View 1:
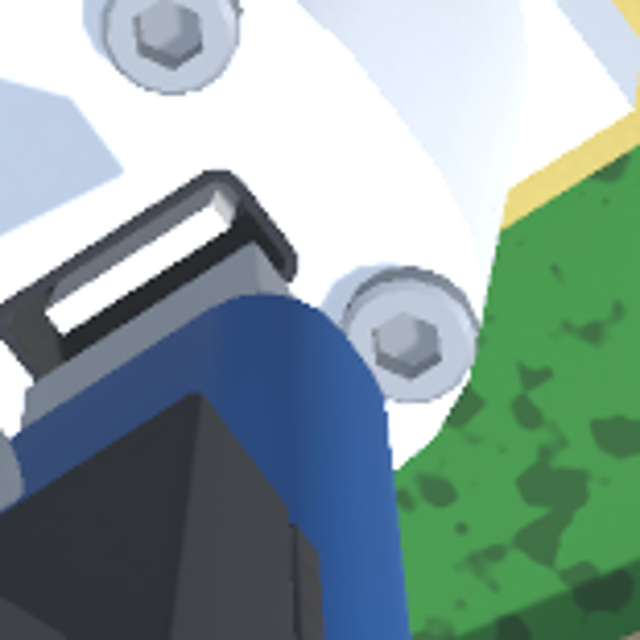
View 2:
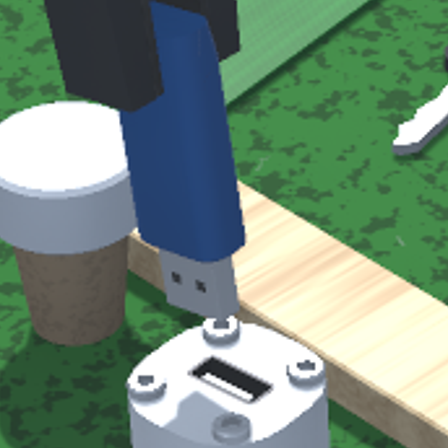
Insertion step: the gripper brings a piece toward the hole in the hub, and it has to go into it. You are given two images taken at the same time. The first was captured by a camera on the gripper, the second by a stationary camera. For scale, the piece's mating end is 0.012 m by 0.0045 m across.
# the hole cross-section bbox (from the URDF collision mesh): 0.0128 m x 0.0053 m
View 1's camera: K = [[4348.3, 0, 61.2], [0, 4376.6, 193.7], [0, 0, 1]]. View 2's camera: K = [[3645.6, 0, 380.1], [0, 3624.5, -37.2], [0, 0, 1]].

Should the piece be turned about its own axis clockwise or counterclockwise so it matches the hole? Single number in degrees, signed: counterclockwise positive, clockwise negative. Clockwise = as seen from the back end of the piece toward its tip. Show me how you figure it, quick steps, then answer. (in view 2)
Across its tip, its midline runs from (193, 313) to (213, 301)
Matched to the hole, that would run from (194, 313) to (213, 300)
So it's rolled about 2° clockwise
Answer: 2
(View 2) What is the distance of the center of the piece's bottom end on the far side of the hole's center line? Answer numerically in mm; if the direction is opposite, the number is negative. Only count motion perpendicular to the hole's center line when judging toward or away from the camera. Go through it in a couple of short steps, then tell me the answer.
View 2: tip at (203, 307), hole at (231, 380)
View 1: tip at (167, 355), hole at (145, 292)
Let g be the gap along the axis, d the offset away from view 2's camera, and s the offset to the right in view 2
s ≈ -3.5 mm
In view 2 it looks 11.6 mm out along the axis: 0.79 g + 0.62 d = 11.6
In view 1 it looks 1.8 mm across the axis (right is positive): 0.99 d + 0.17 s = 1.8
Solving: g = 12.8 mm, d = 2.4 mm
Answer: 2.4
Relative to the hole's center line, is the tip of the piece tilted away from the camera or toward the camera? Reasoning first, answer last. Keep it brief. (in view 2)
If it were straight, the piece would be seen about 53° from end-on
It's seen about 61° from end-on
Its back end leans 61 - 53 = 8° away from the camera, so its tip points toward the camera
Answer: toward
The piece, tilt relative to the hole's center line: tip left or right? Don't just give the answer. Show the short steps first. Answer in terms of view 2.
Tip at (203, 307)
50 mm back along its center line: (157, 21)
If it were straight, that would be at (185, 39)
The difference has a component of 26.7 px left
At about 6.71 px/mm, that's 26.7 / 6.71 = 4.0 mm
Its back end leans asin(4.0 / 50) = 5° that way, so its tip points right
Answer: right
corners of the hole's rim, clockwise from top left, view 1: (1, 318), (222, 175), (291, 266), (70, 406)
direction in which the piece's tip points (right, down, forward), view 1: [0.03, -0.34, 0.94]
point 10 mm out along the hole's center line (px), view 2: (227, 329)
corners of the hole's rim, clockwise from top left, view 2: (189, 373), (211, 356), (272, 386), (251, 403)
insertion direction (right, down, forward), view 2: [0.03, 0.85, 0.53]
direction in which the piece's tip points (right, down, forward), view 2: [0.12, 0.90, 0.41]
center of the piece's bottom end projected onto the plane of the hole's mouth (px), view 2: (208, 372)
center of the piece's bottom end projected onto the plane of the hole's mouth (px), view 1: (209, 234)
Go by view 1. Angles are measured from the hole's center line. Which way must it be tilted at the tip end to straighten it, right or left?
right
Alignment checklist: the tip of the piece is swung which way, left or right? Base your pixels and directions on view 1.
left
